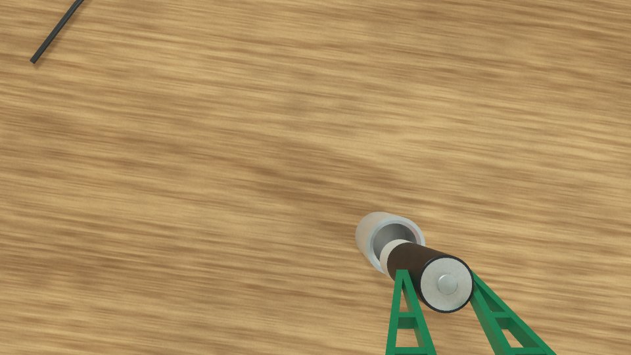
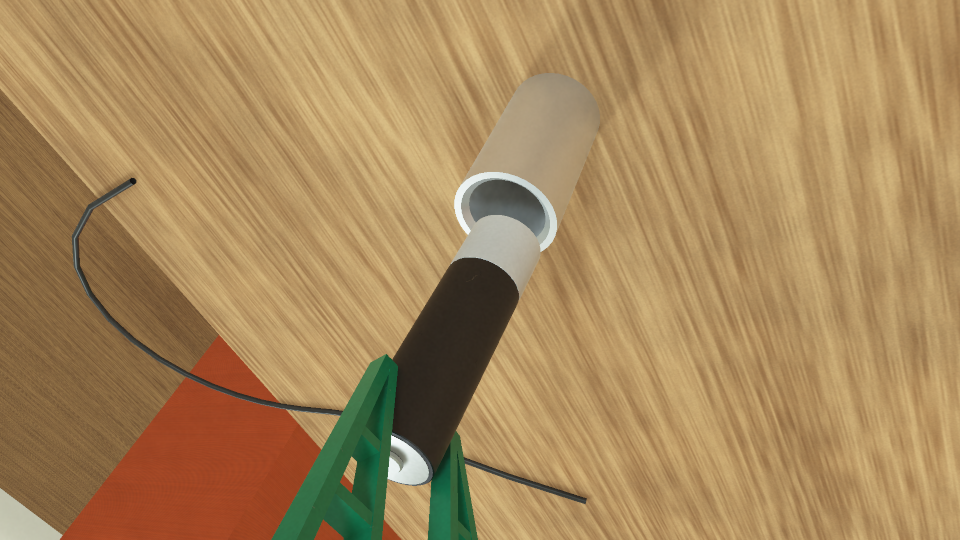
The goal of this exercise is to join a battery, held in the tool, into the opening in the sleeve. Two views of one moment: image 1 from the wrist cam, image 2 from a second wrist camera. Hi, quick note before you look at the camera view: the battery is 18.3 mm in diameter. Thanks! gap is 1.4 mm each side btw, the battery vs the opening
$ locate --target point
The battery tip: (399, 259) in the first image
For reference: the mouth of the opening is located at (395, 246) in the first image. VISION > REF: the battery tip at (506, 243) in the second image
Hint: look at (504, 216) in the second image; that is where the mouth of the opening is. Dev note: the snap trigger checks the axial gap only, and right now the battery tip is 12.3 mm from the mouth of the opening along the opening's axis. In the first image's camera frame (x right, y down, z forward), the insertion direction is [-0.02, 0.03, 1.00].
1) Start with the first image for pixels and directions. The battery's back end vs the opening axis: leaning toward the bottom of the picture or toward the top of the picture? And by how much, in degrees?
up, 1°

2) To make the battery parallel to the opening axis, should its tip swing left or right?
right

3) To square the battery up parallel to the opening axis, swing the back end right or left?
left

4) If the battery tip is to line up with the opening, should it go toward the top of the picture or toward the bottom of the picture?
up

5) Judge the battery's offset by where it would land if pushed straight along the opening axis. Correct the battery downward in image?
No
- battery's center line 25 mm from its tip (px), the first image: (413, 267)
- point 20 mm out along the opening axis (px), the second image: (479, 266)
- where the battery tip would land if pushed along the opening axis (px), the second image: (520, 213)
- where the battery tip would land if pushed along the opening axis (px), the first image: (394, 256)
